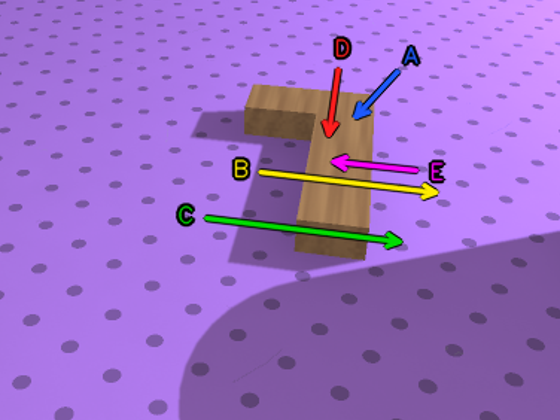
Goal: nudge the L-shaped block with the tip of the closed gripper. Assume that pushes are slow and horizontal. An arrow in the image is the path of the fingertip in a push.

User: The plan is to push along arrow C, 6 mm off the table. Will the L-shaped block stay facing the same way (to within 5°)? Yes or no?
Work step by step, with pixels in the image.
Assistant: The push goes from [206, 218] to [399, 241].
In the image, it goes mostly right.
The center of mass is at [325, 150].
The push's line passes below the center of mass.
Pushing right, below the center of mass, turns it counterclockwise.
Answer: No
